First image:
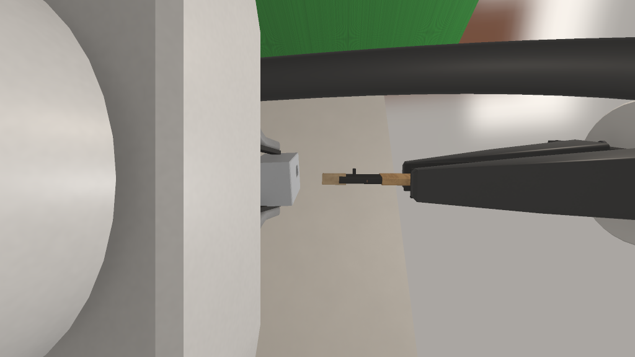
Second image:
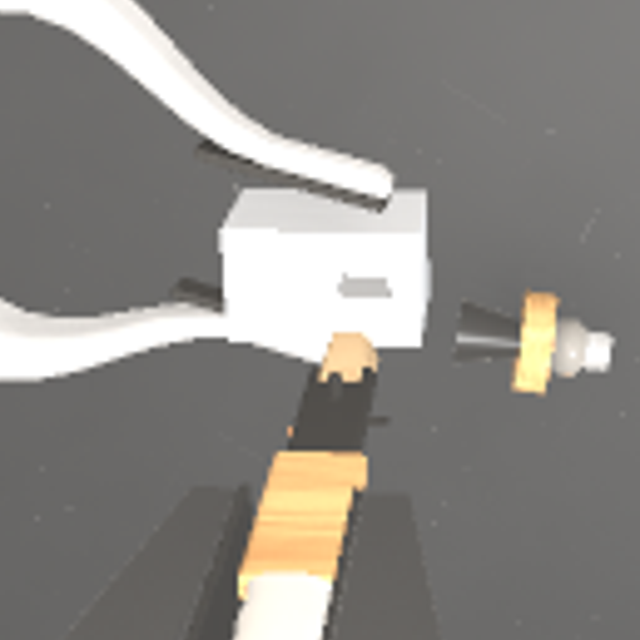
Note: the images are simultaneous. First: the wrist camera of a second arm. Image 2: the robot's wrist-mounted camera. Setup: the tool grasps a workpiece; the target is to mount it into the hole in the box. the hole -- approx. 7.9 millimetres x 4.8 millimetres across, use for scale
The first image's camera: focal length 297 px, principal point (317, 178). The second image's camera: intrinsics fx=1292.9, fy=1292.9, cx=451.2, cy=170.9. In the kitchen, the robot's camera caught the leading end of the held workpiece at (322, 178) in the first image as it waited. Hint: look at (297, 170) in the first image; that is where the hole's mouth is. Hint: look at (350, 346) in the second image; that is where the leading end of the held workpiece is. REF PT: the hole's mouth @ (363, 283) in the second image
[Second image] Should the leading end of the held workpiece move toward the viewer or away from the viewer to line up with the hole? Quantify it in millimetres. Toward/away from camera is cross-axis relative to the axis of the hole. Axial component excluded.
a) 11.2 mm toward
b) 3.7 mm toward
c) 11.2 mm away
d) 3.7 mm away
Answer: b
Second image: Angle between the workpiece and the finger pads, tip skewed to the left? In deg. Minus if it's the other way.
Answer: 0
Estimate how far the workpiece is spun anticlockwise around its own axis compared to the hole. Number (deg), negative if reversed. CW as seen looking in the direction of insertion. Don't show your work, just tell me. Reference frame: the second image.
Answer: 0
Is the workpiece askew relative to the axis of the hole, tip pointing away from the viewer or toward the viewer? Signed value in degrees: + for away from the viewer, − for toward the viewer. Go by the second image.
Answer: -2
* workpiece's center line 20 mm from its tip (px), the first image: (367, 178)
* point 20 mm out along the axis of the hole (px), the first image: (341, 169)
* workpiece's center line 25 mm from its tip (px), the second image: (322, 460)
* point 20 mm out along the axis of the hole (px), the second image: (344, 354)
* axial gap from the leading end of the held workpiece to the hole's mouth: 11.2 mm
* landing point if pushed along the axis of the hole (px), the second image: (361, 307)
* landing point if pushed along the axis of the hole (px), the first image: (297, 179)
